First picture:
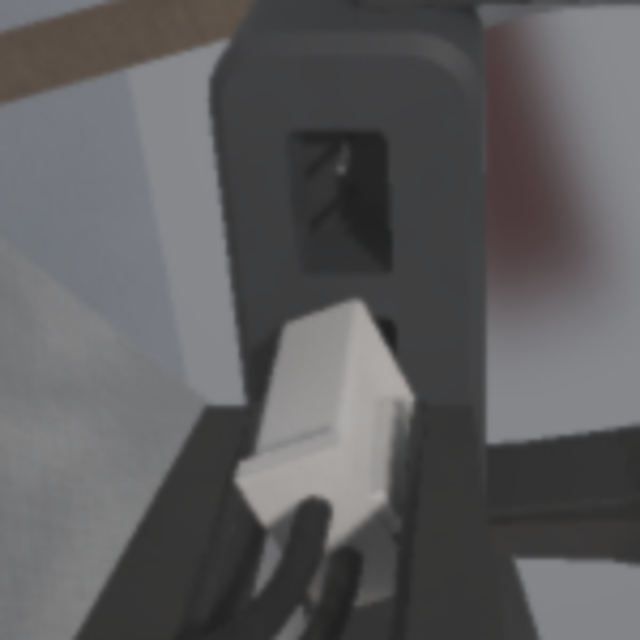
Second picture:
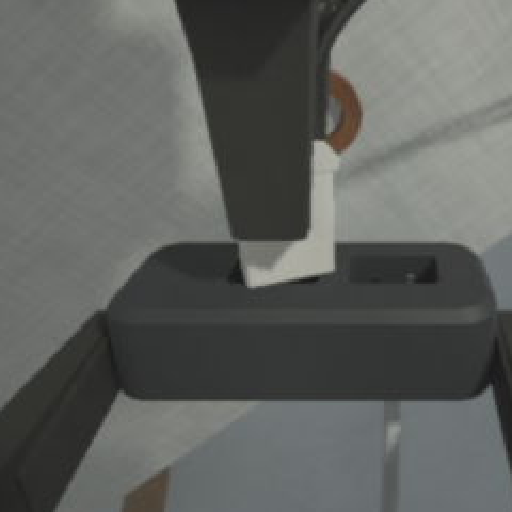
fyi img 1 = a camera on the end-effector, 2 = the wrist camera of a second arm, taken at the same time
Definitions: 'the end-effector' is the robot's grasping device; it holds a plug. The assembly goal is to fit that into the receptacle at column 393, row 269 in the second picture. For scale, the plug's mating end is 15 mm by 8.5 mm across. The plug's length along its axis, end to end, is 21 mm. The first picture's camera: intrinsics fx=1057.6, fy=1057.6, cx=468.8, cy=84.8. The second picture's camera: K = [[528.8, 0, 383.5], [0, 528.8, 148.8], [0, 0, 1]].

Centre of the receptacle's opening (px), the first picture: x=340, y=205
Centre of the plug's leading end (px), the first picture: x=352, y=367
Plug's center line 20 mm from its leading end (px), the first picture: x=332, y=523
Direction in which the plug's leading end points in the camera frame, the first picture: [-0.02, -0.40, 0.92]
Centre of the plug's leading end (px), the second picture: x=287, y=267
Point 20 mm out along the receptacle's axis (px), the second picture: x=394, y=161
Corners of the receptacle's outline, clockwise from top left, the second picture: x=350, y=256, x=436, y=256, x=441, y=283, x=347, y=283
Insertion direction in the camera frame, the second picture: [0.00, 0.95, 0.30]
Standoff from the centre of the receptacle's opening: 0.3 mm
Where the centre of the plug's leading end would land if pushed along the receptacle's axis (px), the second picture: x=287, y=269
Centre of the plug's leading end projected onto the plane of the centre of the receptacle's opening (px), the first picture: x=352, y=365
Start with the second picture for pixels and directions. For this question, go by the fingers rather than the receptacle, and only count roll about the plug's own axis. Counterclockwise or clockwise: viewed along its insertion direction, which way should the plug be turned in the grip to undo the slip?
It should be turned clockwise in the grip.
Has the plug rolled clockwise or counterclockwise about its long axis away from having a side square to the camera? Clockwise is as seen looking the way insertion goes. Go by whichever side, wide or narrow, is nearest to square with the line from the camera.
Counterclockwise
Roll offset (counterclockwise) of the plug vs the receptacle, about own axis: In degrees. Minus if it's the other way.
22
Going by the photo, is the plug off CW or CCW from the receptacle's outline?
It's off 22° CCW.
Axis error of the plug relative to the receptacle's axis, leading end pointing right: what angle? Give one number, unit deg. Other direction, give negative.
-1
